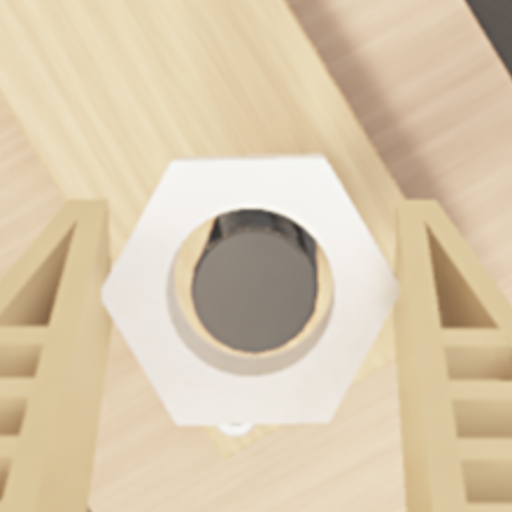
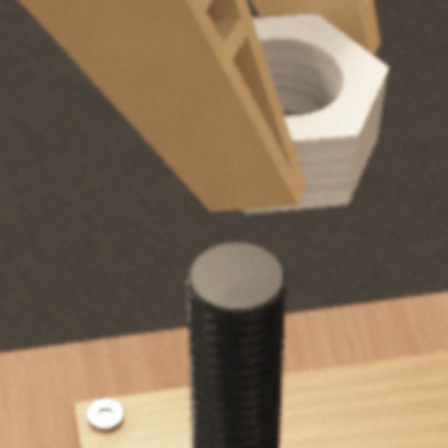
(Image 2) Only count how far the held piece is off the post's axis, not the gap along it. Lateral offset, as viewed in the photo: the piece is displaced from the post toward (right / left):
Right

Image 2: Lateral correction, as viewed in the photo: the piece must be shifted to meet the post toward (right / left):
Left

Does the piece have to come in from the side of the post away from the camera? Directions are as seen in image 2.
No

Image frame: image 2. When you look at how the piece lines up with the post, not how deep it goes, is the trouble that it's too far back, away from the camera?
No

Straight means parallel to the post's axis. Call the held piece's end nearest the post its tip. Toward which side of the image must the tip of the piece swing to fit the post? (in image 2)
Right
